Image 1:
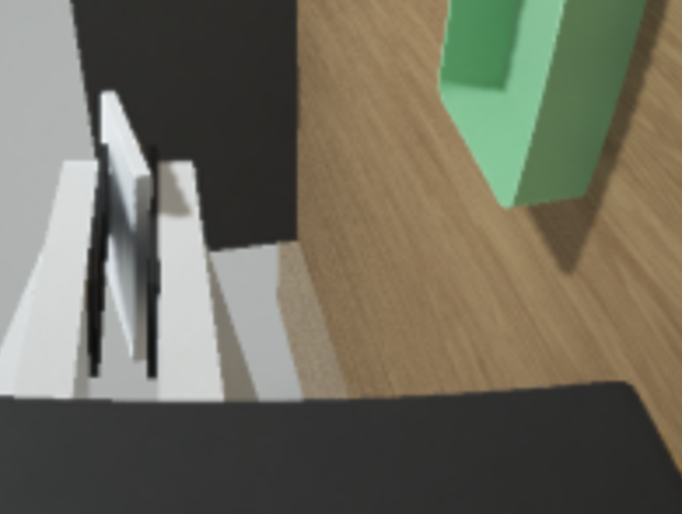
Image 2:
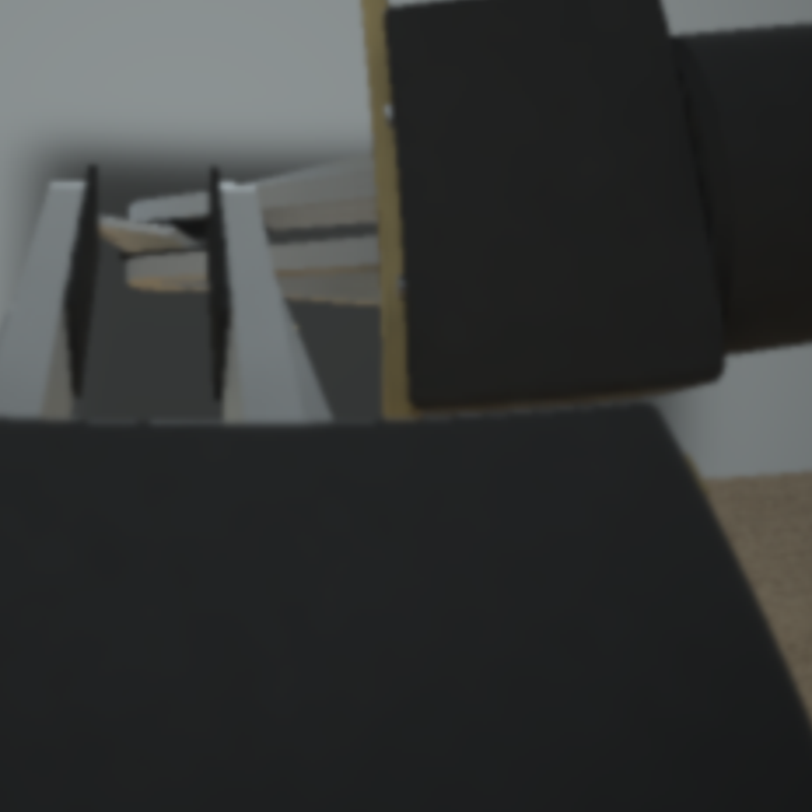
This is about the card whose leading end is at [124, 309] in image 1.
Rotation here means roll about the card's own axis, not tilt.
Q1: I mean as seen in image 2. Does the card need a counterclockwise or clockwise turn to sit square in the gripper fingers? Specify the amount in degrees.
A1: counterclockwise, 13 degrees
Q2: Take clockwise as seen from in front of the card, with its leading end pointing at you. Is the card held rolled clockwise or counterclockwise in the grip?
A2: clockwise
